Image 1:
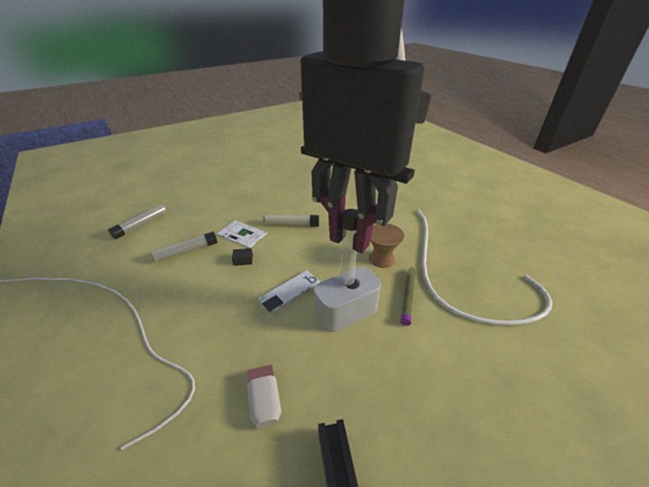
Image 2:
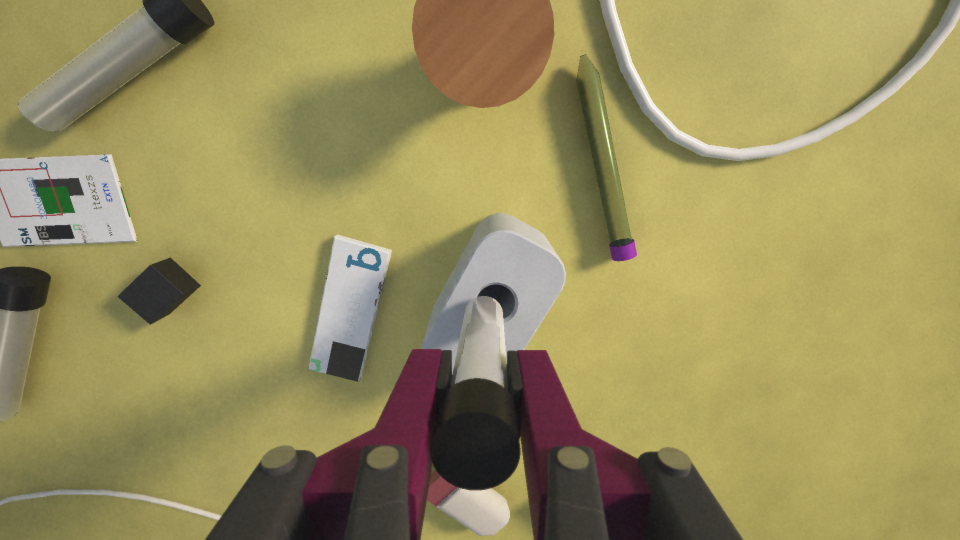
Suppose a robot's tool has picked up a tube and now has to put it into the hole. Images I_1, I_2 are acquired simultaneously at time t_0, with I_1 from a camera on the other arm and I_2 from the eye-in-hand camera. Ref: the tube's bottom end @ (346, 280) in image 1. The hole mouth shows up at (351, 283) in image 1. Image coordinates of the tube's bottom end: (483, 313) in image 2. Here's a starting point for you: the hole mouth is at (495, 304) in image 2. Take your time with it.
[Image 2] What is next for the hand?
Tilt the tube's tail end 4 deg away from the camera, pivoting on its leading end. Shift the tube 4 mm right and 2 mm toward the camera. Then slide it straight in.

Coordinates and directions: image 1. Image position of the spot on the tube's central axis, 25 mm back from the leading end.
(348, 259)

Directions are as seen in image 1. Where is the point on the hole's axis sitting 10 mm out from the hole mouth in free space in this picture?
(352, 275)

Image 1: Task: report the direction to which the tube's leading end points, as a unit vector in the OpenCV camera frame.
[-0.01, 0.82, 0.57]

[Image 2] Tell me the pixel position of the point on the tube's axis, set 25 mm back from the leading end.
(482, 342)

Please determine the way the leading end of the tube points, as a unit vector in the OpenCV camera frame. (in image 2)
[0.01, -0.23, 0.97]

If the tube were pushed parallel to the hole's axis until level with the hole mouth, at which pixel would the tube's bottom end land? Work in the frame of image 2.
(483, 310)

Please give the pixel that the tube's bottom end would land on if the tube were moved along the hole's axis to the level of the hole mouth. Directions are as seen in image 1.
(346, 282)

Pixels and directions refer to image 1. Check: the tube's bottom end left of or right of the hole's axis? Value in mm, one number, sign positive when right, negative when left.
-5

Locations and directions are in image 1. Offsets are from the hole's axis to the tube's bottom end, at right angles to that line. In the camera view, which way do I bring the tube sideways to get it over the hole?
To the right
